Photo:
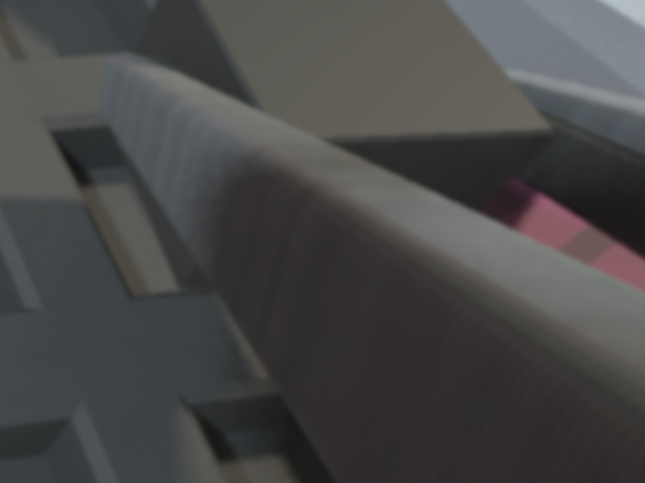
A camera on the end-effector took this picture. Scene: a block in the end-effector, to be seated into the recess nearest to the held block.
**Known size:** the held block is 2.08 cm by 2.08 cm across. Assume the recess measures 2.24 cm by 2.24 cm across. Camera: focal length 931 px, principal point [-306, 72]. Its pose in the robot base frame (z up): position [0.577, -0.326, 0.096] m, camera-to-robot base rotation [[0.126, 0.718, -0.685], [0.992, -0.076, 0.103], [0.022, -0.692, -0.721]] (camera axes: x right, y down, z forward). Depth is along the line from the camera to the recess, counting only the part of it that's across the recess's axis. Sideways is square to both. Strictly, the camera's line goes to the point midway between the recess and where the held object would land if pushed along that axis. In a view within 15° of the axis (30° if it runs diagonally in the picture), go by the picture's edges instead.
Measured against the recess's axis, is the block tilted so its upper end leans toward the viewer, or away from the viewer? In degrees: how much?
Toward, 3 degrees

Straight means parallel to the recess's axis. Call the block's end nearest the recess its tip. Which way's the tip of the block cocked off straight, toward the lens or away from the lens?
Away

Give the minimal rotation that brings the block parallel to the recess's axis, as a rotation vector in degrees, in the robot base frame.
[-3, -1, 0]

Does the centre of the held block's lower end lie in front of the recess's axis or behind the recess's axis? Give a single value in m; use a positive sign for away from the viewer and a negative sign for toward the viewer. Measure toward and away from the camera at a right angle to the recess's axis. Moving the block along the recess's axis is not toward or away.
-0.006

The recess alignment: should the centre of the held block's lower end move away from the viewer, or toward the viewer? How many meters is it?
Away, 0.006 m

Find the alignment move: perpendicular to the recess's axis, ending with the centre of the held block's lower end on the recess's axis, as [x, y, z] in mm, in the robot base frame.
[-7.0, 1.6, 0.0]

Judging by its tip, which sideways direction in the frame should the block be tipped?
Left

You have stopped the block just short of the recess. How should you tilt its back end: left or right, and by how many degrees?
Right, 2°

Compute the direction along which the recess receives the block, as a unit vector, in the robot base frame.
[0.00, 0.00, -1.00]

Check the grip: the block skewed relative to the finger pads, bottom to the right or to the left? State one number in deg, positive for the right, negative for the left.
3

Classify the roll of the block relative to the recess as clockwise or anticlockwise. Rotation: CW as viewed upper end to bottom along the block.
Clockwise

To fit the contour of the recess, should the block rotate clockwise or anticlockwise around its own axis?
Anticlockwise

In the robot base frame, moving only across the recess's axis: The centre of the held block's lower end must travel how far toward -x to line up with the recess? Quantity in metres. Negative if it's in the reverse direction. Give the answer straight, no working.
0.007
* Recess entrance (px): [186, 191]
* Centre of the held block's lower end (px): [243, 193]
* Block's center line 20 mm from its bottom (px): [338, 53]
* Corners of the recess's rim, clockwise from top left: [51, 124], [227, 108], [338, 268], [137, 289]
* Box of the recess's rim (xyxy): [51, 108, 338, 289]
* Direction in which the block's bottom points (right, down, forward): [0.04, 0.68, 0.73]
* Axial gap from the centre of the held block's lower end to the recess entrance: 0.009 m
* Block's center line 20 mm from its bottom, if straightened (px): [350, 50]
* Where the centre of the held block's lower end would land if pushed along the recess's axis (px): [204, 246]
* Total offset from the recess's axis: 0.007 m
